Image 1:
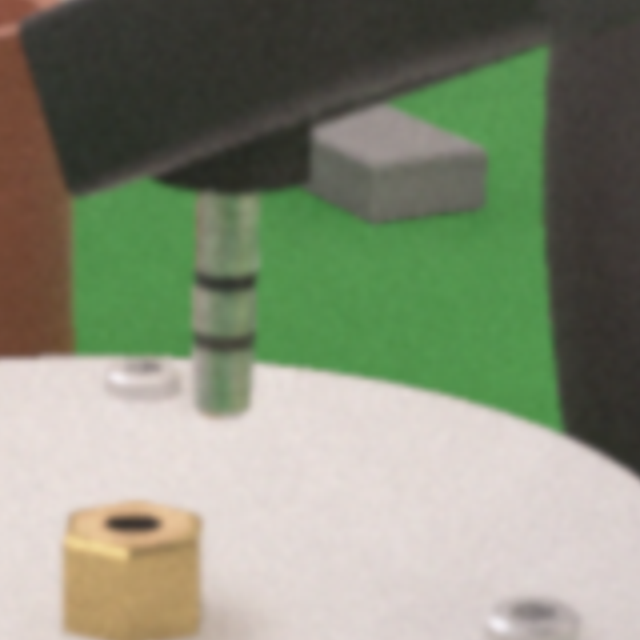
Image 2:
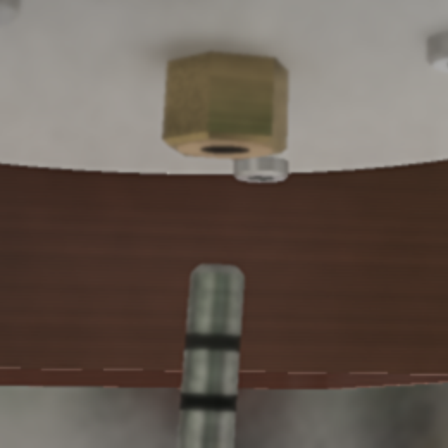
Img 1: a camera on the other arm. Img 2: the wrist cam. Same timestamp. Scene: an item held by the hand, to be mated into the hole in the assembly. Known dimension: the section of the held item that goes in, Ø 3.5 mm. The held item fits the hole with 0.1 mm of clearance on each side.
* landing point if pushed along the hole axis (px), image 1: (220, 559)
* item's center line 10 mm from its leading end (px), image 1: (226, 245)
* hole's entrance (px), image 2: (225, 149)
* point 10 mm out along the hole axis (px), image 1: (132, 366)
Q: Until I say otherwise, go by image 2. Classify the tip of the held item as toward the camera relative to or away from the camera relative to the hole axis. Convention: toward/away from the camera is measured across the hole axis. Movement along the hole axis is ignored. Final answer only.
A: toward
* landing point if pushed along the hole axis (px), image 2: (224, 128)
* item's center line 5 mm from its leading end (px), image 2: (212, 348)
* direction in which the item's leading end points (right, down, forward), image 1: [0.00, 0.92, 0.40]
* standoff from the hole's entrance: 9.0 mm
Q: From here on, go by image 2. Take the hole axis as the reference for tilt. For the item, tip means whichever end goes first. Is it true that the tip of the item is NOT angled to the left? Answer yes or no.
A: yes
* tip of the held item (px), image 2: (218, 266)
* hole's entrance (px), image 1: (133, 524)
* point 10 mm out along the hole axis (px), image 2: (218, 291)
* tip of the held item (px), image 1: (221, 414)
